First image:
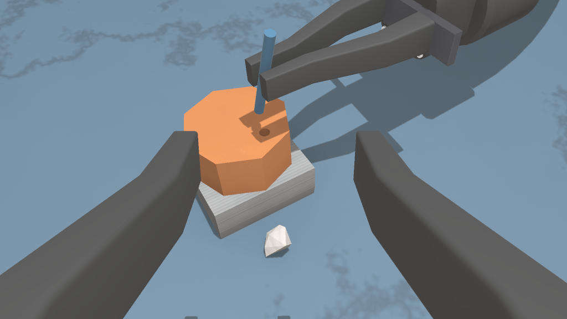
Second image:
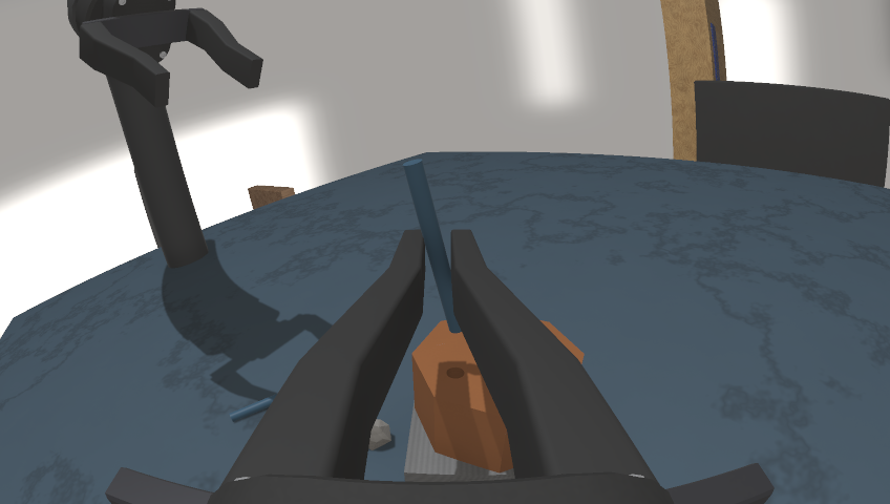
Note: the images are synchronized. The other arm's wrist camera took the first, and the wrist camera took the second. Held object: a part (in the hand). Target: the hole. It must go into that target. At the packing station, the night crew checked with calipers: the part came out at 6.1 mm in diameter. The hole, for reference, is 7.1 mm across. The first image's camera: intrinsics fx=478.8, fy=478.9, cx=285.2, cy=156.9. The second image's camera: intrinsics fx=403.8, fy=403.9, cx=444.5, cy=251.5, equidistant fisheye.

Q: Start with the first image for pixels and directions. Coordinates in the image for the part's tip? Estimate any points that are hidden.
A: (259, 110)

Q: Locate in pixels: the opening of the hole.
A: (264, 132)

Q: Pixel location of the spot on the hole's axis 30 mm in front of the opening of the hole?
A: (260, 97)

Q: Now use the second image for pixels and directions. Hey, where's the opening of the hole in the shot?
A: (455, 372)

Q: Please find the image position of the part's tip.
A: (457, 328)

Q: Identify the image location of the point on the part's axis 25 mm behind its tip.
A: (441, 271)

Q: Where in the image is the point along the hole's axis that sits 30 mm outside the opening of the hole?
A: (456, 307)

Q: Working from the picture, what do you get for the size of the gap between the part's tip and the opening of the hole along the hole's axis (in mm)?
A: 20.1

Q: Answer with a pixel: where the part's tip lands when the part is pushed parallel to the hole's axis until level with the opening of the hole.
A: (456, 370)

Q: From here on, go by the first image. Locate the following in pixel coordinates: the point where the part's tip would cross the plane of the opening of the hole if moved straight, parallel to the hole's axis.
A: (261, 133)

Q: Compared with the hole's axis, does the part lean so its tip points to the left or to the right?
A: Left

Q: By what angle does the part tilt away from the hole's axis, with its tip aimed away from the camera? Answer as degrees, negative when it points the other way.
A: 10

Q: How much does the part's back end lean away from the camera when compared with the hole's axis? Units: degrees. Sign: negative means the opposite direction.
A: -10

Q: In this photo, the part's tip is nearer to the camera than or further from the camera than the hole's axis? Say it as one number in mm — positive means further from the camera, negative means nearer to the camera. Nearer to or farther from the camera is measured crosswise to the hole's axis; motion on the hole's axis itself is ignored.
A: -0.4
